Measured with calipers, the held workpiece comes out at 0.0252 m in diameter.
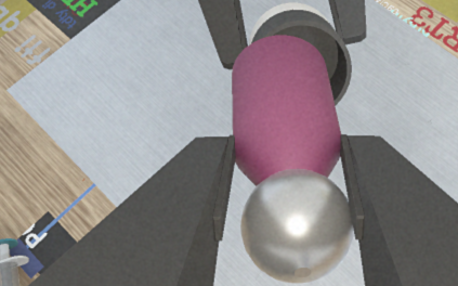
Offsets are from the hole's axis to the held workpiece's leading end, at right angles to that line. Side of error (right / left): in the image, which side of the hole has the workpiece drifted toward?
Left
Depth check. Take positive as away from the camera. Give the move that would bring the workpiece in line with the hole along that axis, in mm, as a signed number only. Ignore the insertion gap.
+2.0
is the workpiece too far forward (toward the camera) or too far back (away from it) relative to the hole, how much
too far forward, 2.0 mm
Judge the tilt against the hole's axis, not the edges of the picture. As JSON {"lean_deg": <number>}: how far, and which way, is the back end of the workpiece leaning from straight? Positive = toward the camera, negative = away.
{"lean_deg": -19.4}
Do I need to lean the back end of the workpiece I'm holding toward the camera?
Yes.
